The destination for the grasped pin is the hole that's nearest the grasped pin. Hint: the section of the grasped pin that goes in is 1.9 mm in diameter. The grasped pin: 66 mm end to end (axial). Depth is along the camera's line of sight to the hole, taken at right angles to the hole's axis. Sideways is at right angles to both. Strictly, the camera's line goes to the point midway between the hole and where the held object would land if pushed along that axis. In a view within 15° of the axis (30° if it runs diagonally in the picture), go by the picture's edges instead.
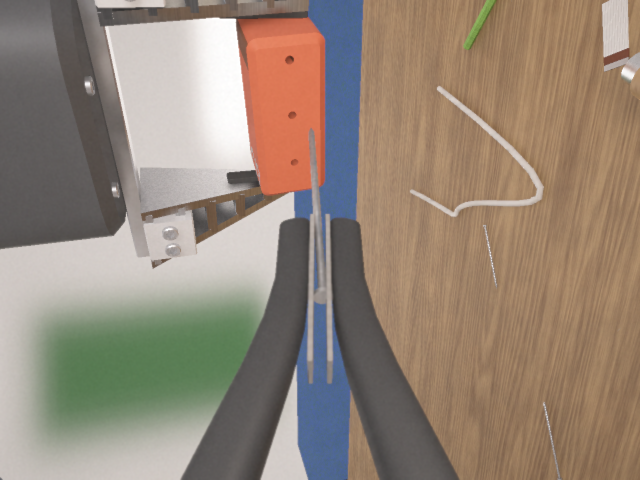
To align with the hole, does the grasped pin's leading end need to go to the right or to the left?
left

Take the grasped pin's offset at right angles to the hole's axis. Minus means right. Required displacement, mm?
3.5 mm

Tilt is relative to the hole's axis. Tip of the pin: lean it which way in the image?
Left

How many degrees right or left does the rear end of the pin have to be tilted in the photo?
12° right.

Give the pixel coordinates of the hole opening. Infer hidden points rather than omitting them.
[292, 115]

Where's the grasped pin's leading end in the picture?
[311, 127]

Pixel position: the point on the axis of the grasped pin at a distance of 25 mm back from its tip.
[314, 177]

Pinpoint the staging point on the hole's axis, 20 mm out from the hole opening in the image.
[307, 147]

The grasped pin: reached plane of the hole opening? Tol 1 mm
no

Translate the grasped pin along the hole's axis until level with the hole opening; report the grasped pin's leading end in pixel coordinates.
[303, 113]
